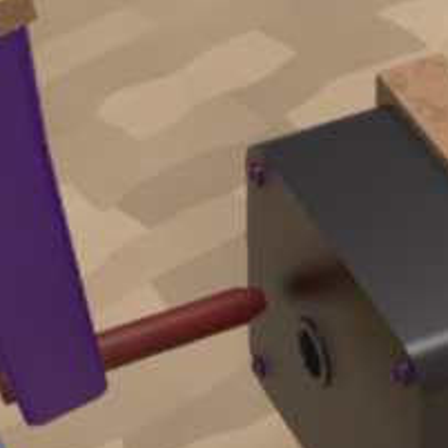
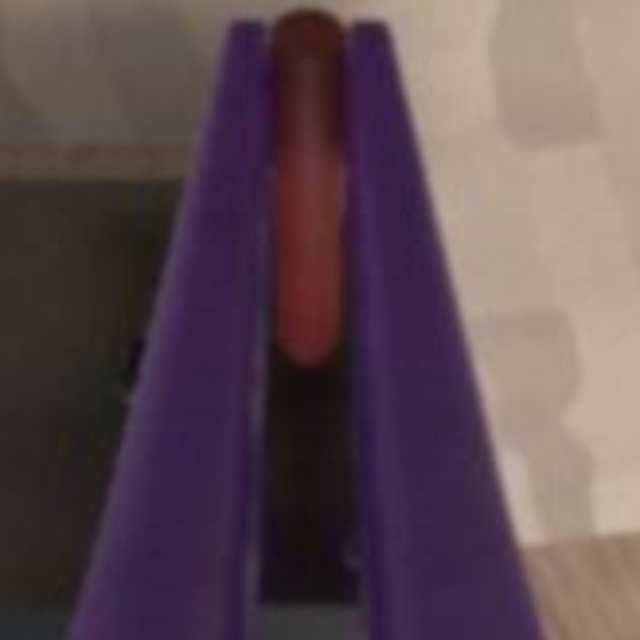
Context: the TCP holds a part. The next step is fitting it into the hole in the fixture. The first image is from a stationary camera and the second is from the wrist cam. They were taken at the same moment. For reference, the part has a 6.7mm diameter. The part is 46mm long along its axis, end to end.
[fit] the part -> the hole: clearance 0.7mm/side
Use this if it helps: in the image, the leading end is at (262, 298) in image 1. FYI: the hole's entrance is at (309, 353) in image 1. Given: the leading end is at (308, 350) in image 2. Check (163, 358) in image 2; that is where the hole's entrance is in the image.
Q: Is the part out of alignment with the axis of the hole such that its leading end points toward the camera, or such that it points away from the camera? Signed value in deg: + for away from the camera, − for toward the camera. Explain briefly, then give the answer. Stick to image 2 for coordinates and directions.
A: Leading end at (308, 350)
30 mm back along its center line: (308, 161)
If it were straight, that would be at (308, 161)
The difference has a component of 0.0 px away from the camera
At about 7.72 px/mm, that's 0.0 / 7.72 = 0.0 mm
Its rear end leans asin(0.0 / 30) = 0° that way
=> 0
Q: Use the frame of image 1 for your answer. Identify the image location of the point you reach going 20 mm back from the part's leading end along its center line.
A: (152, 335)
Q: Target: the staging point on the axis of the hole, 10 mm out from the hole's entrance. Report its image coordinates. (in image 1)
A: (254, 372)
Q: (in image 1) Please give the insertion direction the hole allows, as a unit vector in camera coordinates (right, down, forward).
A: [0.87, -0.26, 0.43]
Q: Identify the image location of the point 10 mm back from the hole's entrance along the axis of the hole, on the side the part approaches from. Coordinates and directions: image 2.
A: (157, 301)
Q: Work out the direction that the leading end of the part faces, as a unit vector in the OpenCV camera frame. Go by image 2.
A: [0.00, 0.74, 0.68]
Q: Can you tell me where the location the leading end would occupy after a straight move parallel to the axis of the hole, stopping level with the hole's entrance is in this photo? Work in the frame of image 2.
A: (308, 357)
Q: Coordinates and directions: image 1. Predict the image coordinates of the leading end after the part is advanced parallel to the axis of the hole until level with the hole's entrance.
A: (268, 296)
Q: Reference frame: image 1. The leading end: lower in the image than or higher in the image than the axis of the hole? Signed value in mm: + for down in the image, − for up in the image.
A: -11.3
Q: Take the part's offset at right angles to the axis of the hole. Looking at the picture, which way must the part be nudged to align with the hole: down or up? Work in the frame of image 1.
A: Down
